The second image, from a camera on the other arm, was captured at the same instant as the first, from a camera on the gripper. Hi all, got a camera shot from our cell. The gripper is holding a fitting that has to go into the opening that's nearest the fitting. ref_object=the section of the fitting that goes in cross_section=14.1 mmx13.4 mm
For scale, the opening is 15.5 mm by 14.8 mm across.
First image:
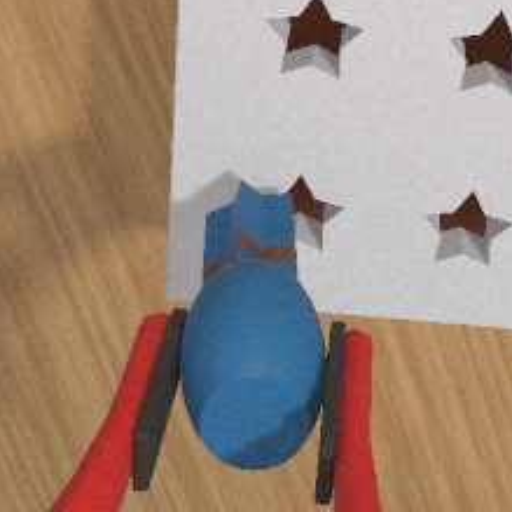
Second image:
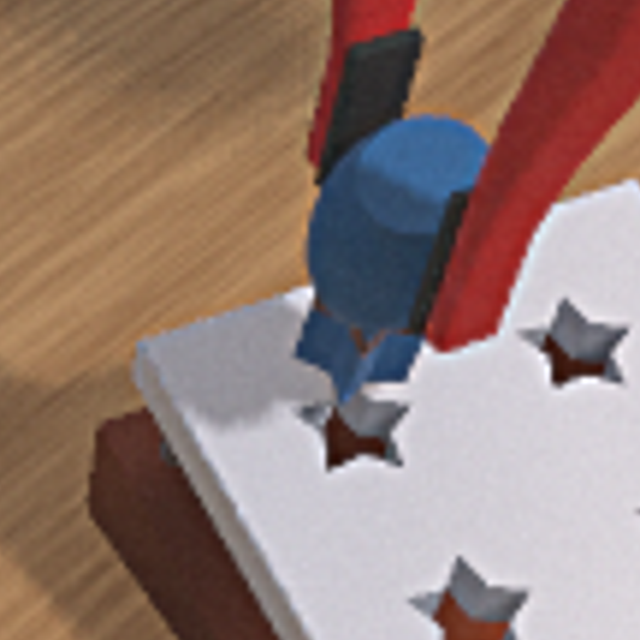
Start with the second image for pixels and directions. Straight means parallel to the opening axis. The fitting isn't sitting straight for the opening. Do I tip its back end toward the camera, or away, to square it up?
Away
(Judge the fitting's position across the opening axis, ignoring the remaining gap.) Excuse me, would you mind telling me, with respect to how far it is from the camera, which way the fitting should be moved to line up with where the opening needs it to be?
Nearer the camera
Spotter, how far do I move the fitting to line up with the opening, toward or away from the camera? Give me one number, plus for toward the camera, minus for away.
+7.0 mm
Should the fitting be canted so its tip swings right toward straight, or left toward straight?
Right
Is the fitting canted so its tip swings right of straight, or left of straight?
Left
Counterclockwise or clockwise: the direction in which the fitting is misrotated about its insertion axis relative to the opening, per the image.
counterclockwise
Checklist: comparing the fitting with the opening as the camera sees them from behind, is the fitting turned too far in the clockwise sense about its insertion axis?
No
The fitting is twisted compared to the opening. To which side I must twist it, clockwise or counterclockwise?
Clockwise
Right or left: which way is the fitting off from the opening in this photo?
It's off to the left.
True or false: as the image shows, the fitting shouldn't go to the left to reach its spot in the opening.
True
